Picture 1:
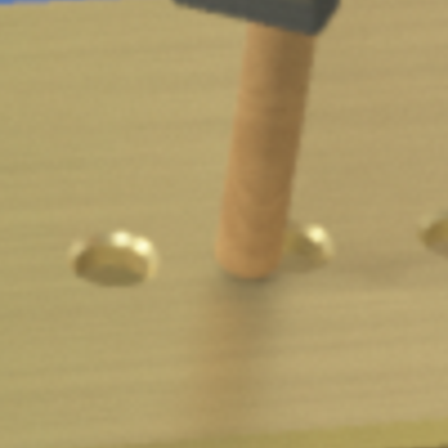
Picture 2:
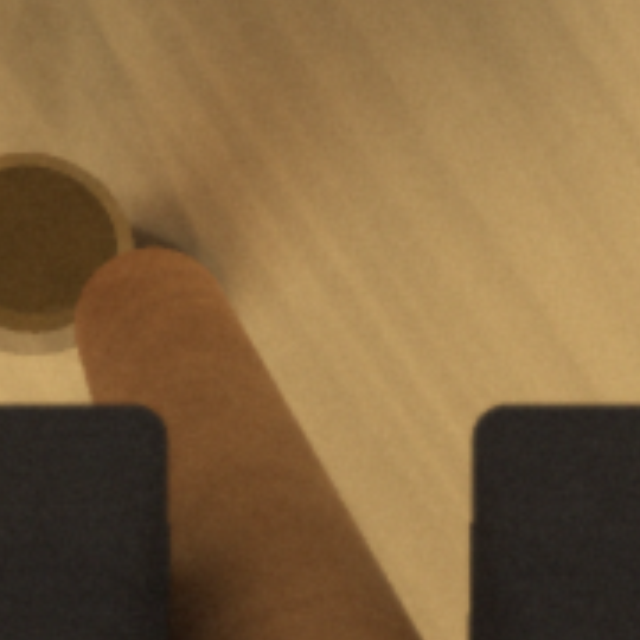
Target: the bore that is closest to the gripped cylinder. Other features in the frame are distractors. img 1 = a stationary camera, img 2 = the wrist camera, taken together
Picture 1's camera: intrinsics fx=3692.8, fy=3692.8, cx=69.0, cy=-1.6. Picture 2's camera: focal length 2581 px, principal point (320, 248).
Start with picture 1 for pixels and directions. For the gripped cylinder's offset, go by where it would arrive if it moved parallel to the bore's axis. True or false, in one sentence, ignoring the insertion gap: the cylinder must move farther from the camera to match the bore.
True, it must move farther from the camera.
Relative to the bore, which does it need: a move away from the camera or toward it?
away
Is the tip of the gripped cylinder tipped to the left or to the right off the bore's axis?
Left
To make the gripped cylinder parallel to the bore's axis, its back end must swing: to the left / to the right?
Left
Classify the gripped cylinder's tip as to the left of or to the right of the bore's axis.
Left
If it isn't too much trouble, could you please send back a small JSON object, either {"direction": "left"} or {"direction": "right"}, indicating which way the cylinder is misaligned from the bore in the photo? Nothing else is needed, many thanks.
{"direction": "left"}
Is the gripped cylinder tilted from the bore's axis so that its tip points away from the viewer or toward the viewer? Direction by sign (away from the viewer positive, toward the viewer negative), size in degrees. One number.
10
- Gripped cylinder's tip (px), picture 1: (248, 253)
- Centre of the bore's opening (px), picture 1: (288, 246)
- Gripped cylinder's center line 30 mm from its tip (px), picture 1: (273, 86)
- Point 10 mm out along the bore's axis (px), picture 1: (294, 184)
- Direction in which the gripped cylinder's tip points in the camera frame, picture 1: [-0.07, 0.74, 0.67]
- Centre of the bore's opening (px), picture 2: (28, 255)
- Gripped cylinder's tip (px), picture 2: (151, 324)
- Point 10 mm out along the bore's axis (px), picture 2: (7, 309)
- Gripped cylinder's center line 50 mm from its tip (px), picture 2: (272, 614)
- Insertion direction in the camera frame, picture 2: [0.00, -0.28, 0.96]
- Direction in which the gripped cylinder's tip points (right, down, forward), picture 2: [-0.15, -0.18, 0.97]
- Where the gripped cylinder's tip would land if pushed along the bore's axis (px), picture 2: (154, 310)
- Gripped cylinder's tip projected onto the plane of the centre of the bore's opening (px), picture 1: (246, 269)
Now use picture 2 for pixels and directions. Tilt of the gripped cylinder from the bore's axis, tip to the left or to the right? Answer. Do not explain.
Left
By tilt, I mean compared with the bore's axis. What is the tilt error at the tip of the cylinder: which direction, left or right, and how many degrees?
Left, 7°
